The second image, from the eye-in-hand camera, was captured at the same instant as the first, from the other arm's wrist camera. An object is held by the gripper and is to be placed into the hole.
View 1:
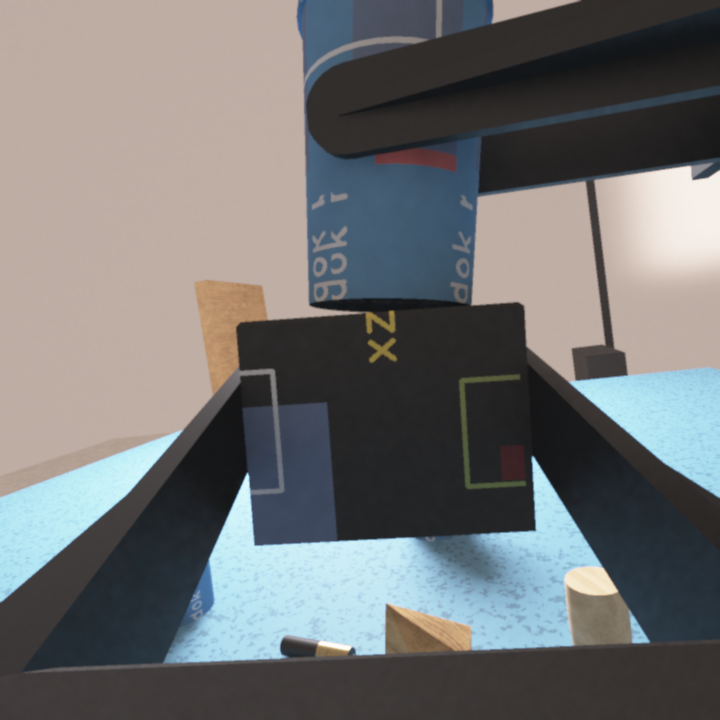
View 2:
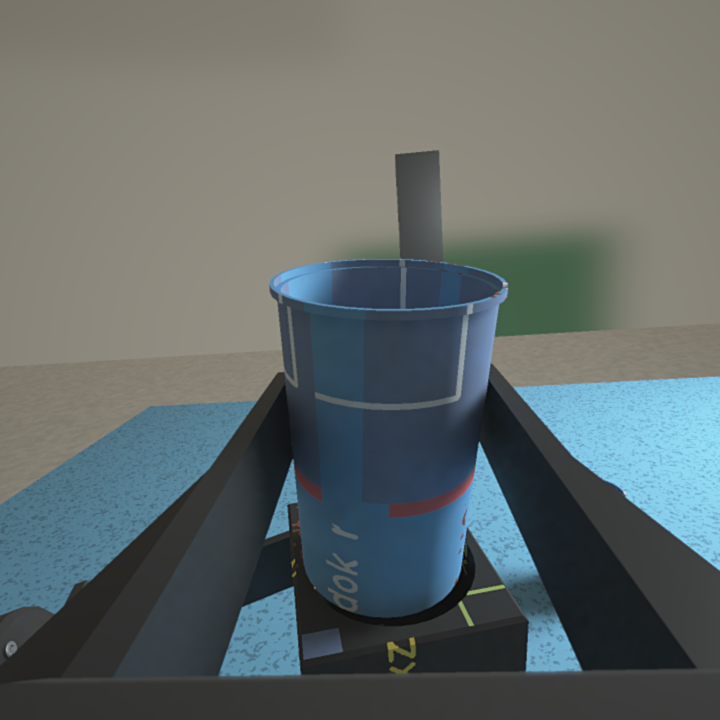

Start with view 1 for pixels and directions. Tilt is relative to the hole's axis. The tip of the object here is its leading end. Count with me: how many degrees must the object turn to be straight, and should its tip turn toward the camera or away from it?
3 degrees, away from the camera.
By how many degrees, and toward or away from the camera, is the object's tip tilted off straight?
3 degrees, toward the camera.
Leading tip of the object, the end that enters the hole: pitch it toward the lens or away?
Away
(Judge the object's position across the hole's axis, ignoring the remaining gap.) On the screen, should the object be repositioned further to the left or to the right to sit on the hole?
It should be repositioned further to the right.
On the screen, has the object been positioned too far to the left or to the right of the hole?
It has been positioned too far to the left.
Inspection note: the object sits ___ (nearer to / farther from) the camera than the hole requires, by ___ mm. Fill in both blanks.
Nearer to, 3 mm
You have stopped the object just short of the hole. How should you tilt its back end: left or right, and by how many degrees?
Left, 5°
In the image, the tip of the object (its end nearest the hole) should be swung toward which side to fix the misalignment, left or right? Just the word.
right
